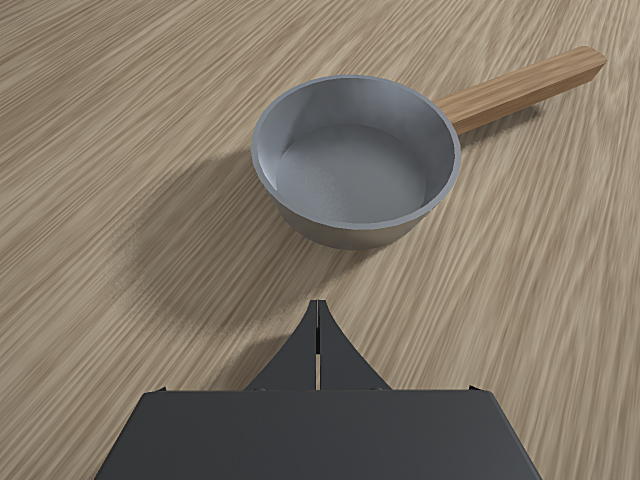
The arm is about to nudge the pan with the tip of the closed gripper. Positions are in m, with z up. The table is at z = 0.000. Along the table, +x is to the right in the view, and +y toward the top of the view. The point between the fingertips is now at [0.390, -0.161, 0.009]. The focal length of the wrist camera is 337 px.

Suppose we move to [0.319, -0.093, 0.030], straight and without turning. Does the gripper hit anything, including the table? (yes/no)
no

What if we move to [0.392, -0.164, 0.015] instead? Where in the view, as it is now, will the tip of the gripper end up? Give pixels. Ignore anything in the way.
[321, 313]

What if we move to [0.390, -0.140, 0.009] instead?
[318, 273]

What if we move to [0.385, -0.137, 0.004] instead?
[308, 272]
